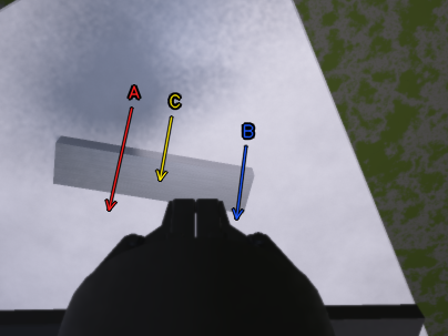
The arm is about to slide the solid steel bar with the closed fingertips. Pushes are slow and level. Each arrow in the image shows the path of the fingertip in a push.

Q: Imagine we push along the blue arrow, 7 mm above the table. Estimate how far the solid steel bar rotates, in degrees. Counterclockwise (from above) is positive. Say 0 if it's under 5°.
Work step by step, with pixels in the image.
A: The push goes from (245, 146) to (236, 218).
In the image, it goes mostly down.
The center of mass is at (154, 175).
The push's line passes right of the center of mass.
Pushing down, right of the center of mass, turns it clockwise.
Answer: -31
